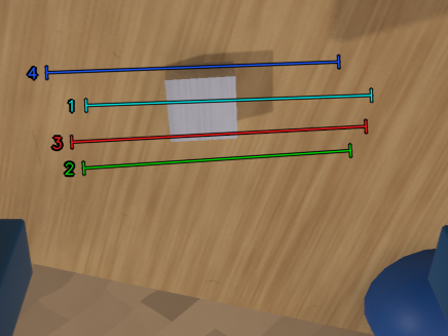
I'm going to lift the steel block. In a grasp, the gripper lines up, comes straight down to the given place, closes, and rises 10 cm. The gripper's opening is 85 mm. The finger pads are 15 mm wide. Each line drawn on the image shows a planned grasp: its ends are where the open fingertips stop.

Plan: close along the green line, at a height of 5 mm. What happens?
The fingers miss it, and close on air.
